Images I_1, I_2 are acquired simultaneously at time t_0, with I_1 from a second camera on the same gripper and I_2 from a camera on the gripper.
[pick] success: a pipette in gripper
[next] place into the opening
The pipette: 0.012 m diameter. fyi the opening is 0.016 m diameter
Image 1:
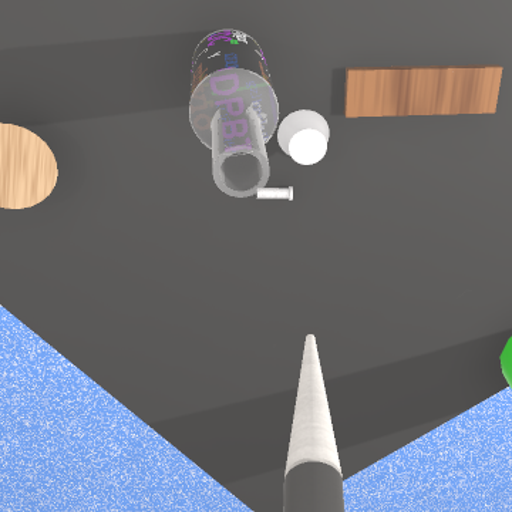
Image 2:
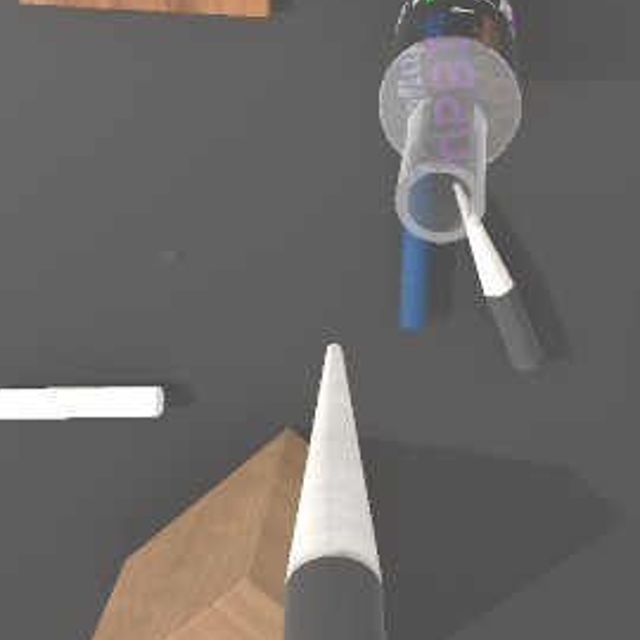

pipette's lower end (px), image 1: (310, 337)
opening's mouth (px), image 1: (241, 172)
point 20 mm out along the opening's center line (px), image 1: (244, 196)
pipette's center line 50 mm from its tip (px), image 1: (313, 489)
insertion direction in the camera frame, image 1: [-0.13, -0.46, 0.88]
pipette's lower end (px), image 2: (334, 349)
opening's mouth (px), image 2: (439, 202)
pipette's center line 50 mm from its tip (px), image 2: (333, 602)
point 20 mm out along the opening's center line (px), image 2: (436, 242)
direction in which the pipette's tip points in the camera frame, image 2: [0.00, -0.42, 0.91]
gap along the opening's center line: 83 mm
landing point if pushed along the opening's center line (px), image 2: (381, 151)
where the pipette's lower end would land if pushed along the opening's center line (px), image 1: (279, 199)
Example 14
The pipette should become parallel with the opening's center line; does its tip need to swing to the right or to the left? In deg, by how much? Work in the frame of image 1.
left, 7.1°
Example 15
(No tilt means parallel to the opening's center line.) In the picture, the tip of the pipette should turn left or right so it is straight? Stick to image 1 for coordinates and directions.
left
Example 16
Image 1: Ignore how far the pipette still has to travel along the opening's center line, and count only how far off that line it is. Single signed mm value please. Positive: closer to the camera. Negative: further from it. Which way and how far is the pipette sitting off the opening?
-14
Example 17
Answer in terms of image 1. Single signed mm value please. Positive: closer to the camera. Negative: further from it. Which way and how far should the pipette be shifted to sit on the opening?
14
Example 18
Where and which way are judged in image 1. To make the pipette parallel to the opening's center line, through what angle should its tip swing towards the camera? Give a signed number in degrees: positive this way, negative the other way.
+3.9
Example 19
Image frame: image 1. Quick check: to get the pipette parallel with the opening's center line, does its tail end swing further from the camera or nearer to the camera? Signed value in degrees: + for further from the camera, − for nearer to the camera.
+3.9
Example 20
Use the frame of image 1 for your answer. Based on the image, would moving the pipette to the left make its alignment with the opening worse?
No
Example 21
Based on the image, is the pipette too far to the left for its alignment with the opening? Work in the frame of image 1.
No
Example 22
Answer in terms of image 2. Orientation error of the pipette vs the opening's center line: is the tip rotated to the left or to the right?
left
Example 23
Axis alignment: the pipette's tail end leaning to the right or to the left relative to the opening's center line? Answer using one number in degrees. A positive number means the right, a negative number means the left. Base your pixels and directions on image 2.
+7.9
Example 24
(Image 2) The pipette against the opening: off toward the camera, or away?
toward the camera
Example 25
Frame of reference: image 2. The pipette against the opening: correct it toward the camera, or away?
away
